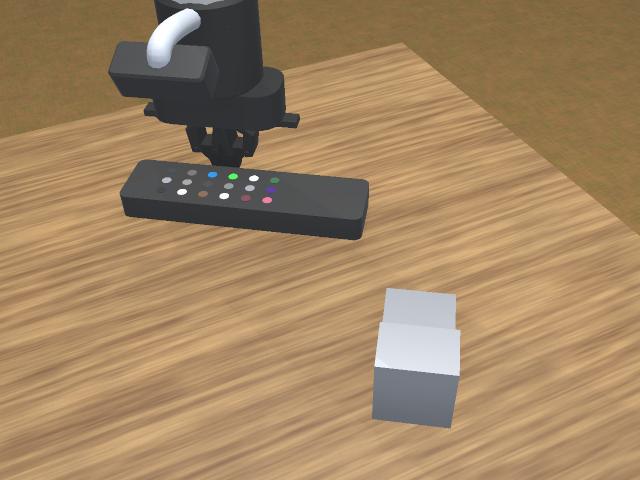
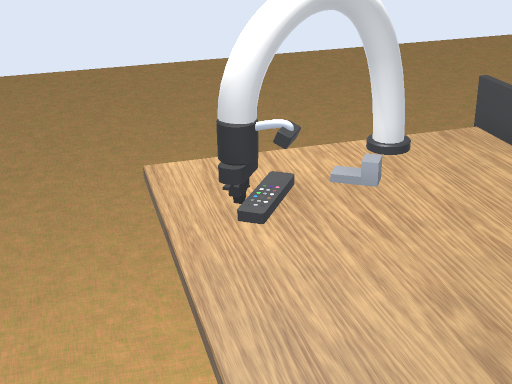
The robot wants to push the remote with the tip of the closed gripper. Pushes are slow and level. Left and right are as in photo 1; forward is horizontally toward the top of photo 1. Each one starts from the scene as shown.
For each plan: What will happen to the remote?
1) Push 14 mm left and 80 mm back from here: It slides, and turns counterclockwise by about 40° (seen from above).
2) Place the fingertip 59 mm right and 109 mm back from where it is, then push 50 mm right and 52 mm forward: It slides, and turns counterclockwise by about 20° (seen from above).
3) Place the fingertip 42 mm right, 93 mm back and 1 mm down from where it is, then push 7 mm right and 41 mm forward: It slides, and turns counterclockwise by about 20° (seen from above).
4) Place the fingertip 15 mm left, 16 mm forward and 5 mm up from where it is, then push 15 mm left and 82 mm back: It slides, and turns counterclockwise by about 35° (seen from above).
